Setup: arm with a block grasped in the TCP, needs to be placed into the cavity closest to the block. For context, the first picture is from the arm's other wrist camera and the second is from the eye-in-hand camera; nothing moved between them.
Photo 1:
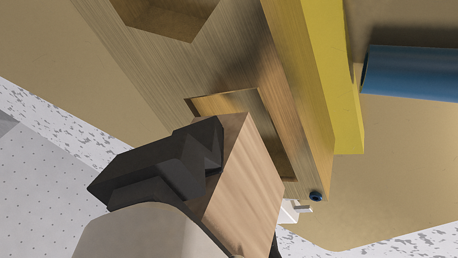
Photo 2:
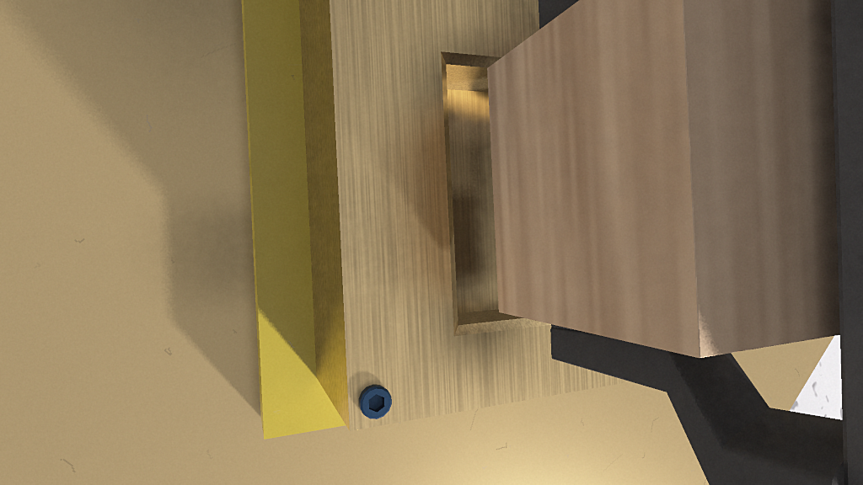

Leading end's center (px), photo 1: (242, 154)
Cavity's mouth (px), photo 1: (244, 142)
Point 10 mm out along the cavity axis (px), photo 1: (238, 157)
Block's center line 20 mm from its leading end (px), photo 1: (228, 189)
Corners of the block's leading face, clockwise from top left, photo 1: (194, 117), (248, 111), (285, 187), (237, 185)
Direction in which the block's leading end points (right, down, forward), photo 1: [0.33, -0.70, 0.64]
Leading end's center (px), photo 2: (548, 189)
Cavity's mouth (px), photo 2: (524, 193)
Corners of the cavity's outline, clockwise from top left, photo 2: (449, 61), (580, 72), (591, 312), (461, 326)
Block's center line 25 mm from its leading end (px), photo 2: (628, 173)
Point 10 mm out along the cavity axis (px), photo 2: (548, 188)
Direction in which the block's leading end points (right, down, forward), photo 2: [-0.35, 0.02, 0.94]
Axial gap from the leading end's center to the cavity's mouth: 8 mm
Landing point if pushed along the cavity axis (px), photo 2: (529, 193)
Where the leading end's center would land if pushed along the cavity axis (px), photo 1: (247, 142)

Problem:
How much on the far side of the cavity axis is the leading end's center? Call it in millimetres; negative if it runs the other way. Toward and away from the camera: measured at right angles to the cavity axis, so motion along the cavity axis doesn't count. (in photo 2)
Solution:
2

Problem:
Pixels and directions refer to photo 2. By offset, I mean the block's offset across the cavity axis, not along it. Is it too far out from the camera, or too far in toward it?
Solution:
Too far out from the camera, 2 mm.

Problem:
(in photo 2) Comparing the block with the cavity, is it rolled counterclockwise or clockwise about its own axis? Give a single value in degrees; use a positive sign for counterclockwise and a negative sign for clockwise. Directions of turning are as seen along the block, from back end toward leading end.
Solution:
0

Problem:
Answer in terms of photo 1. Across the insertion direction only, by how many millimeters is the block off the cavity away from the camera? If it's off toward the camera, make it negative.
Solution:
-1 mm

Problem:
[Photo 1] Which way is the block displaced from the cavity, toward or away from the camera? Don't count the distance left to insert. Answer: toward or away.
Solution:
toward
